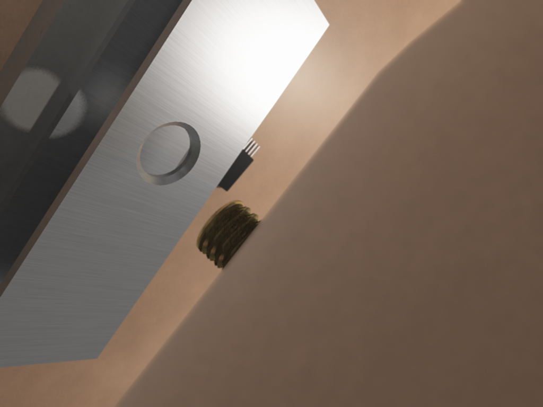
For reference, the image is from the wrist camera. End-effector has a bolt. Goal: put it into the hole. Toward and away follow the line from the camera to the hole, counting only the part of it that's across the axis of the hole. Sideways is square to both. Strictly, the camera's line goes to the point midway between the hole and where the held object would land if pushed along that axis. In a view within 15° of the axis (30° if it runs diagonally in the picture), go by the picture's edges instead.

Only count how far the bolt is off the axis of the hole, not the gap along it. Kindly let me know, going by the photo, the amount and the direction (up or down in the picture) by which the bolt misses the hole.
Down, 4 mm
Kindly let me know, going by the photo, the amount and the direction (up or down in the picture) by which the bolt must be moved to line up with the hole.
Up, 4 mm
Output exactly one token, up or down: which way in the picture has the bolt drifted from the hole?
down
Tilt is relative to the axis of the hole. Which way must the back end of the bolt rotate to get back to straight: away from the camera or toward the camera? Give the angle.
Toward the camera, 17°
